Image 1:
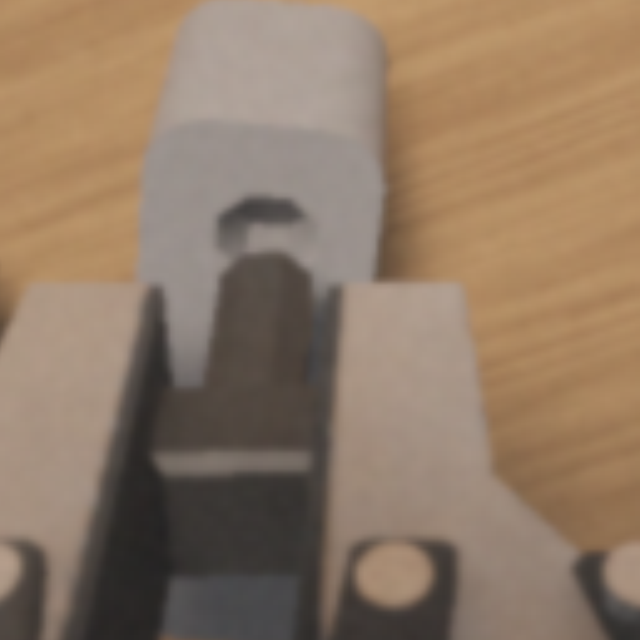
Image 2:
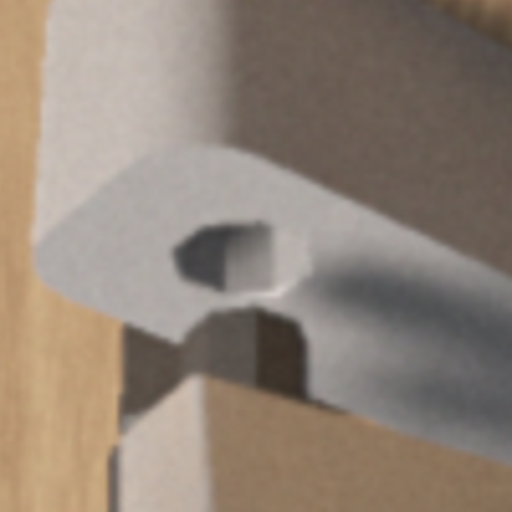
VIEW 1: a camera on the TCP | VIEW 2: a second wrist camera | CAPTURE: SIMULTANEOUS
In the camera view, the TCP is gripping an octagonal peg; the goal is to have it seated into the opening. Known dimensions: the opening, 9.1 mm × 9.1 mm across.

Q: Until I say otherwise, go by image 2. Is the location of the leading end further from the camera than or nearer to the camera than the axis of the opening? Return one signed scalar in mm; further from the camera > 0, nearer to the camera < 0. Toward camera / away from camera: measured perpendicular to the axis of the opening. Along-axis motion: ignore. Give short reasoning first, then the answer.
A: Image 2: leading end at (247, 337), opening at (241, 261)
Image 1: leading end at (267, 286), opening at (265, 238)
Let g be the gap along the axis, d the offset away from image 2's camera, and s the offset to the right in image 2
s ≈ 0.4 mm
In image 2 it looks 5.2 mm out along the axis: 0.83 g + 0.55 d = 5.2
In image 1 it looks 0.7 mm across the axis (right is positive): -0.77 d + 0.64 s = 0.7
Solving: g = 6.6 mm, d = -0.6 mm
=> -0.6

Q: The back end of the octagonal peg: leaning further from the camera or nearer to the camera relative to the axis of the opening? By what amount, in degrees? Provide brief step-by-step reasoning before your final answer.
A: Leading end at (247, 337)
10 mm back along its center line: (245, 463)
If it were straight, that would be at (246, 464)
The difference has a component of 1.3 px nearer to the camera
At about 6.96 px/mm, that's 1.3 / 6.96 = 0.2 mm
Its back end leans asin(0.2 / 10) = 1° that way, so its leading end points further from the camera
=> 1° nearer

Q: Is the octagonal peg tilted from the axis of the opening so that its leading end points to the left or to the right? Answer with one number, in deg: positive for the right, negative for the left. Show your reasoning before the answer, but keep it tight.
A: Leading end at (247, 337)
10 mm back along its center line: (245, 463)
If it were straight, that would be at (246, 464)
The difference has a component of 1.3 px to the left
At about 14.85 px/mm, that's 1.3 / 14.85 = 0.1 mm
Its back end leans asin(0.1 / 10) = 1° that way, so its leading end points to the right
=> 1
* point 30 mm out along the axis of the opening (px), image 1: (231, 487)
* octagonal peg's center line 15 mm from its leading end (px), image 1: (253, 406)
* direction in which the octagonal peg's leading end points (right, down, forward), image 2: [0.00, -0.89, 0.46]
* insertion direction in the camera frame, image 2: [-0.01, -0.89, 0.45]
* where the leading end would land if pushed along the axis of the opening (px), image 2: (247, 257)
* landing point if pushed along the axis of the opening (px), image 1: (273, 238)

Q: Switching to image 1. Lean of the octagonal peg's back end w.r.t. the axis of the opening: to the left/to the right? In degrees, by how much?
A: 1° right

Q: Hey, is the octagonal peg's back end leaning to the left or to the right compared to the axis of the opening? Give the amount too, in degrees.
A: 1° right
